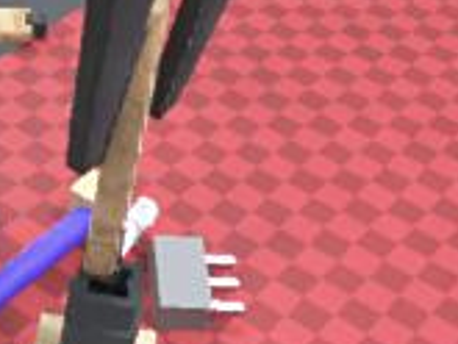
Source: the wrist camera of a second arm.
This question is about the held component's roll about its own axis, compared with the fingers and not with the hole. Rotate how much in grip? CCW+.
-23°
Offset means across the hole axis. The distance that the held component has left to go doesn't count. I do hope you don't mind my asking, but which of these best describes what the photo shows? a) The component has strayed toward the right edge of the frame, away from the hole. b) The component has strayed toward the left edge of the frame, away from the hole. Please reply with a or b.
b
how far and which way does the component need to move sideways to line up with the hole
2.8 mm right
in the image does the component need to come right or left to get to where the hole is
right
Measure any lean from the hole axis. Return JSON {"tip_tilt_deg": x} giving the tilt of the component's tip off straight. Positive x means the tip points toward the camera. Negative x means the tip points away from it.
{"tip_tilt_deg": 6}
